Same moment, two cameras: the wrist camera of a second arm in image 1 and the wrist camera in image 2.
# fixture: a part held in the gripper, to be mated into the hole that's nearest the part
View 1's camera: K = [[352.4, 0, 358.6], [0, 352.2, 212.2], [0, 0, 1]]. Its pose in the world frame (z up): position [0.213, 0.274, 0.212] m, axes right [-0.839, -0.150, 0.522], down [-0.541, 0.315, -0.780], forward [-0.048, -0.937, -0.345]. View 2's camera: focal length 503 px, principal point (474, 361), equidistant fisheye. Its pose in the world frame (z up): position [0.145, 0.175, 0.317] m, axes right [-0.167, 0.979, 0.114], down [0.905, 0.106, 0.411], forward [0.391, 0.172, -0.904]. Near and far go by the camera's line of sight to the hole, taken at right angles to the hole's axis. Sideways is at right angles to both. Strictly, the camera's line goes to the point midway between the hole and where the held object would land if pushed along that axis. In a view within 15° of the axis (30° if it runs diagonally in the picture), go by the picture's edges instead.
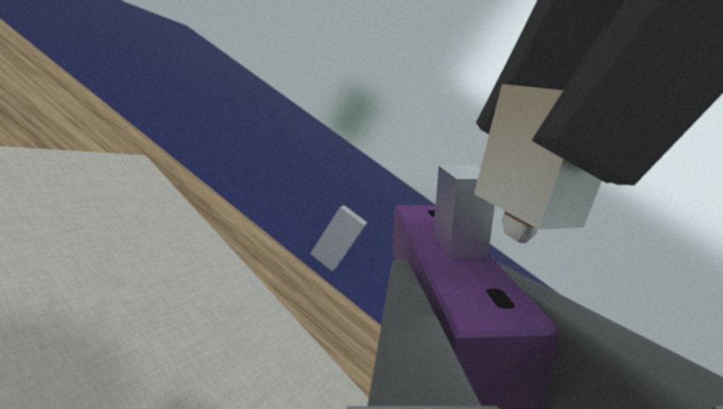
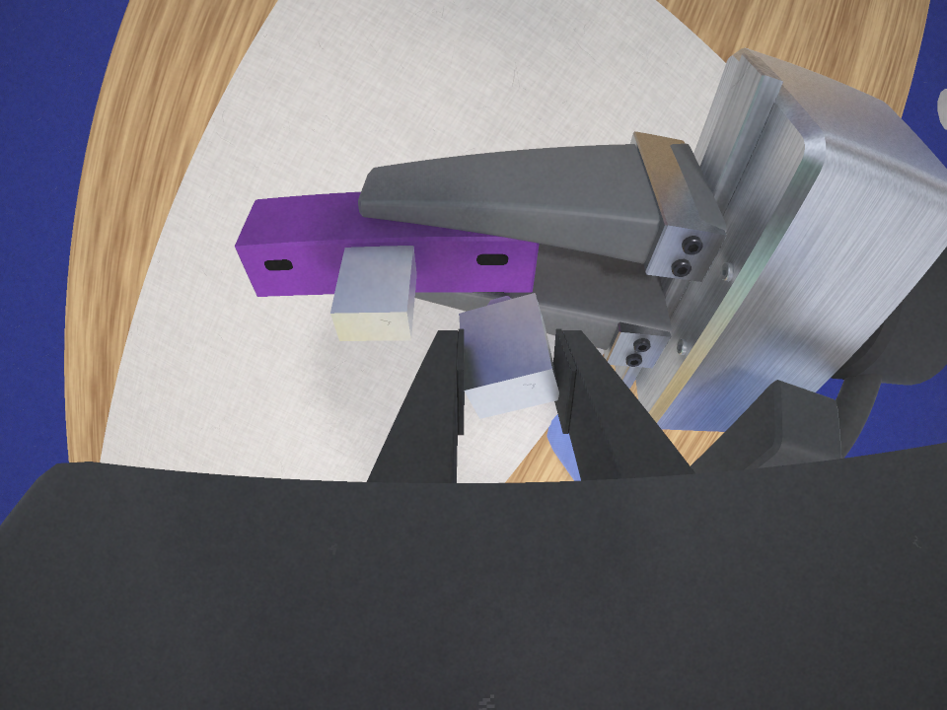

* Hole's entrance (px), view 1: (499, 298)
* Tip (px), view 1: (515, 237)
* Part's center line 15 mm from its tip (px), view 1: (537, 168)
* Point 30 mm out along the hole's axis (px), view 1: (519, 167)
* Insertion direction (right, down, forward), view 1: [0.00, 0.95, 0.32]
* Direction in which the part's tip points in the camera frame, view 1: [-0.12, 0.92, 0.37]
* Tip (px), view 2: (499, 301)
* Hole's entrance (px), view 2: (492, 259)
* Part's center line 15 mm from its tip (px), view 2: (506, 345)
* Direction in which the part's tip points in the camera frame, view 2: [-0.07, -0.75, 0.65]
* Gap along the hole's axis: 15 mm
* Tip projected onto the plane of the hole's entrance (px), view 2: (497, 258)
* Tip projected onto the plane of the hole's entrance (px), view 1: (505, 301)
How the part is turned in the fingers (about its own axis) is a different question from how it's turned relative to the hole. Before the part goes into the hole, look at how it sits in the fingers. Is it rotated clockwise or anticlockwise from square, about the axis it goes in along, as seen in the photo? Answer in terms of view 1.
It's rotated anticlockwise from square.
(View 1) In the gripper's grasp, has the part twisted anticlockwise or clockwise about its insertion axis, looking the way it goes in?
Anticlockwise
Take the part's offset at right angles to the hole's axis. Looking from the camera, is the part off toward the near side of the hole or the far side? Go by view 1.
Near side
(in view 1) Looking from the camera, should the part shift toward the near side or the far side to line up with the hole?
Far side
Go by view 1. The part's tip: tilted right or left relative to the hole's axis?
Left
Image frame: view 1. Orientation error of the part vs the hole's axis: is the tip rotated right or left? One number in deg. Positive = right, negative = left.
-7
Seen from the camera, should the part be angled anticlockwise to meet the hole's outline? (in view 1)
No
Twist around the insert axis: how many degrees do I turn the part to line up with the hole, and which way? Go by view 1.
17°, clockwise
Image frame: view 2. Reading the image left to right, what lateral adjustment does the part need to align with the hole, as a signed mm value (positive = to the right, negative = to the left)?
-1 mm
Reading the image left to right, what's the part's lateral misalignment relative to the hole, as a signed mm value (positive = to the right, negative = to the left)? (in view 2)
+1 mm
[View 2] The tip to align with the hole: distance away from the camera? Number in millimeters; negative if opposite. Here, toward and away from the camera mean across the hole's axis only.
+1
